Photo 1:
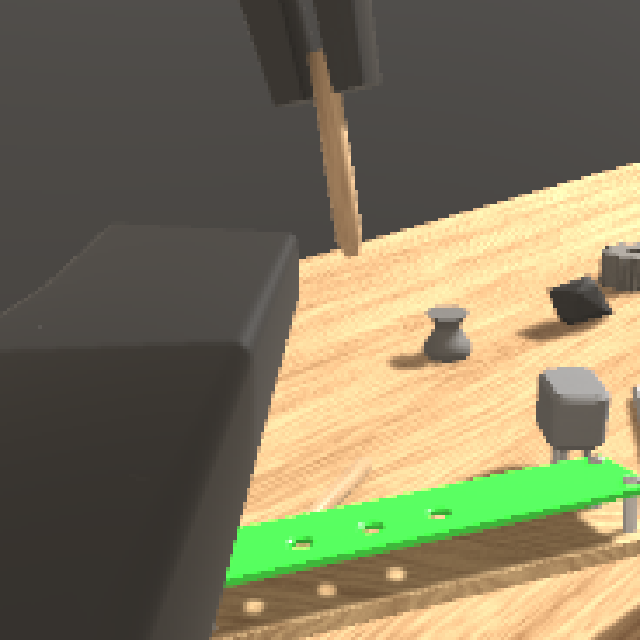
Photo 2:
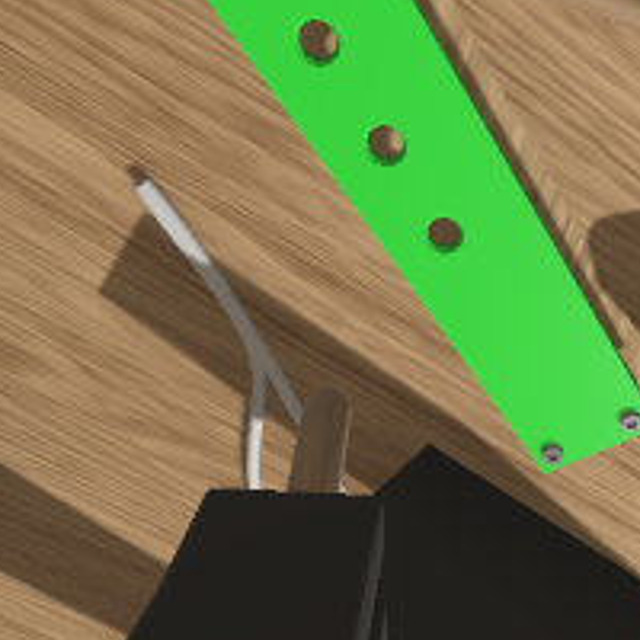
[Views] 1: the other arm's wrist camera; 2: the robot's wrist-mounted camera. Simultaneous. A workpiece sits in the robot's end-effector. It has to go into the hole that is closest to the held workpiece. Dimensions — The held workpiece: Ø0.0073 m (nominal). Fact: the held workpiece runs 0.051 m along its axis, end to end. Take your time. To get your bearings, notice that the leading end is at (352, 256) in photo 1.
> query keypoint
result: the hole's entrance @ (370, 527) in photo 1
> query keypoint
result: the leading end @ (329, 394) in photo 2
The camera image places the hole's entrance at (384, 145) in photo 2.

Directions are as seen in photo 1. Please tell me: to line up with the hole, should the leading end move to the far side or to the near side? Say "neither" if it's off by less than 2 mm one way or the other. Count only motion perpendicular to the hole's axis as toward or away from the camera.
neither
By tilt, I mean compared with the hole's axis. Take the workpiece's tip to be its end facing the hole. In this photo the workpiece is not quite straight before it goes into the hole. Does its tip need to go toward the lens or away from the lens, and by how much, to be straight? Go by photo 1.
Away from the lens, 3.5°
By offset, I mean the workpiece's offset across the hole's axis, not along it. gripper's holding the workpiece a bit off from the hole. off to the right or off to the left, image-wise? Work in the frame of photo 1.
to the right
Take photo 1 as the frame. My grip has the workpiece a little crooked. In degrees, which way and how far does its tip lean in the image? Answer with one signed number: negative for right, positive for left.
-4.1°
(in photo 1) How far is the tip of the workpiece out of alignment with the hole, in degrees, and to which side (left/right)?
4.1 degrees, right
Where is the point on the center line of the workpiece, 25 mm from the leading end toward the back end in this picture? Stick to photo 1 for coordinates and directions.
(337, 159)
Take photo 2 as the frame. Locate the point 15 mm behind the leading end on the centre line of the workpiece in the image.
(320, 451)
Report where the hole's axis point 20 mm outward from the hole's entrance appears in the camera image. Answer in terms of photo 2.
(375, 190)
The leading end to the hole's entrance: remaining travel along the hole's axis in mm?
84.2 mm
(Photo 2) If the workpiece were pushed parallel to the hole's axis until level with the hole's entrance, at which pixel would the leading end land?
(381, 150)
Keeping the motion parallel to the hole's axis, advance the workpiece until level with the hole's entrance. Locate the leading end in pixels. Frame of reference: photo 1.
(374, 528)
